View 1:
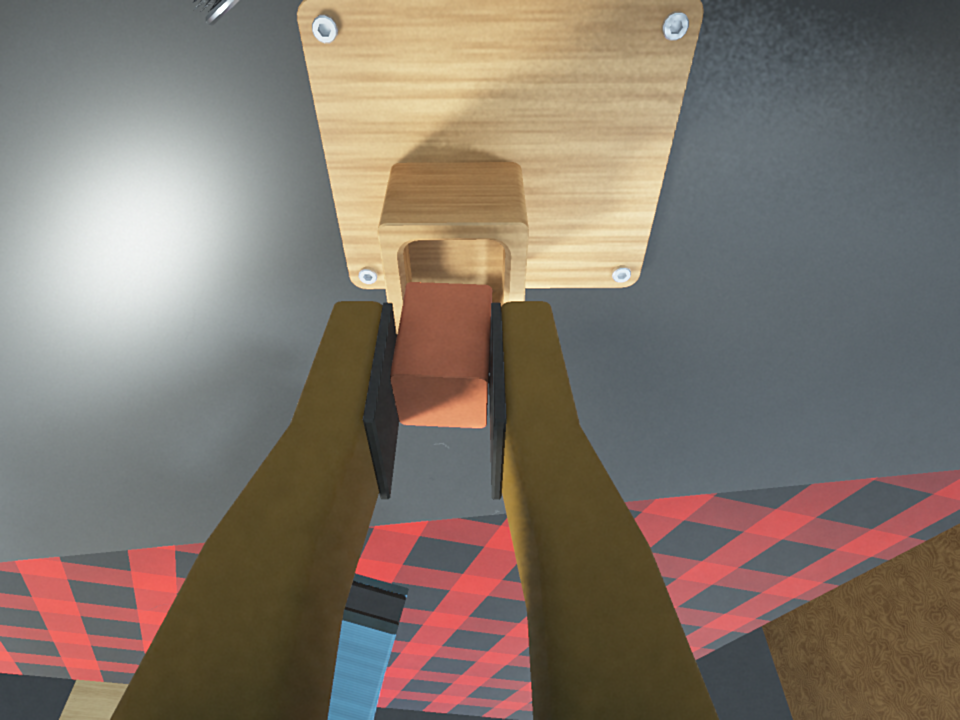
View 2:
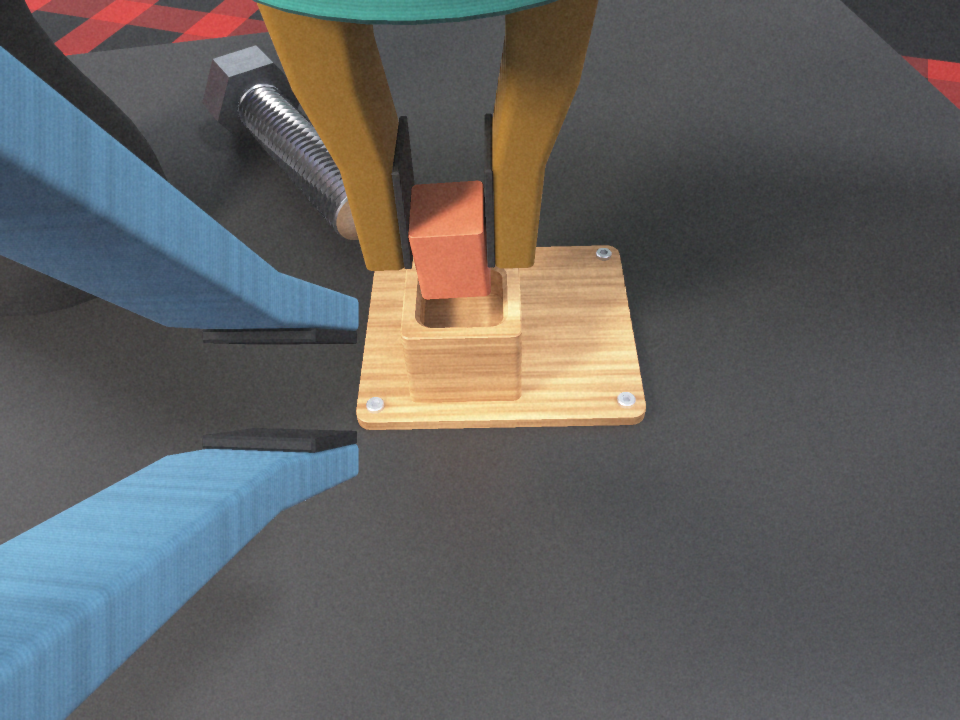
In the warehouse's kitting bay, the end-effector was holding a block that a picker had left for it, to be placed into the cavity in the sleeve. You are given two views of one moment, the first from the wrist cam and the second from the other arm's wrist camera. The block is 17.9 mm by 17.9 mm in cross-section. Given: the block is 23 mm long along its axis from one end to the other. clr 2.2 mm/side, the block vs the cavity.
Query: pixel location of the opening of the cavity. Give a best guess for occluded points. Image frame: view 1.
(455, 284)
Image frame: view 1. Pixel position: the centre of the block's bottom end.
(450, 311)
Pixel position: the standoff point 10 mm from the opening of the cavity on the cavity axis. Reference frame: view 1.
(454, 313)
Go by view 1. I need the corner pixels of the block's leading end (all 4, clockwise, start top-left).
(405, 280), (492, 284), (490, 339), (412, 336)
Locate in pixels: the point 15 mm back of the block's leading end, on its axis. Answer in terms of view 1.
(444, 367)
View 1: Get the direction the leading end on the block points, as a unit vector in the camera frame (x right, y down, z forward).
[0.05, -0.80, 0.60]
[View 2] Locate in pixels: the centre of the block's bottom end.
(456, 271)
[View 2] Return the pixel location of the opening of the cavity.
(461, 294)
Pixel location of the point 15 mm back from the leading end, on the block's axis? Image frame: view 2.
(450, 232)
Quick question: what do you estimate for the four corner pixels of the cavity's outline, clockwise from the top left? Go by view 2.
(422, 268), (502, 266), (503, 323), (418, 325)
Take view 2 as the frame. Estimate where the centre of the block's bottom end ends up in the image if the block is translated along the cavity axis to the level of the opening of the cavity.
(458, 295)
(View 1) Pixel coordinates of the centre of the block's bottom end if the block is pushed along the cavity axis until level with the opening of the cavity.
(451, 286)
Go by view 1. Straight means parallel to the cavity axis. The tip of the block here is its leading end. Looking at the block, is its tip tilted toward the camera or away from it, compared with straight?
toward
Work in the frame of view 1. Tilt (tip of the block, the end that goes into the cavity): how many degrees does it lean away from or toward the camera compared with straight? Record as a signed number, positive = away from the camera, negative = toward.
-8°
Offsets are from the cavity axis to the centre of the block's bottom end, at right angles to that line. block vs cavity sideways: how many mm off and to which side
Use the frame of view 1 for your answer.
0.8 mm, left
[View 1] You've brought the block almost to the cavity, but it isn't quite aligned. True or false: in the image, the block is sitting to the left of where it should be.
True
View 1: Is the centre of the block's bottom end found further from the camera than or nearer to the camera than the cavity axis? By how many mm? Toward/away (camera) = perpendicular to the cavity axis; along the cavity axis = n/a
0.5 mm further
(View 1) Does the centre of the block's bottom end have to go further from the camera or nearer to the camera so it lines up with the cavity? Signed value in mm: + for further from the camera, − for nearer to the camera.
-0.5
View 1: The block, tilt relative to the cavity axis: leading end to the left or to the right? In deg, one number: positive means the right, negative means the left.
+3
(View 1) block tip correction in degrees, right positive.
-3
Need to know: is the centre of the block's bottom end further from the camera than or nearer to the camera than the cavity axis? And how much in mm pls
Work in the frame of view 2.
0.4 mm nearer
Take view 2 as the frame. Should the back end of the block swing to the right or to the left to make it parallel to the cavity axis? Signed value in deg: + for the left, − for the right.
-4
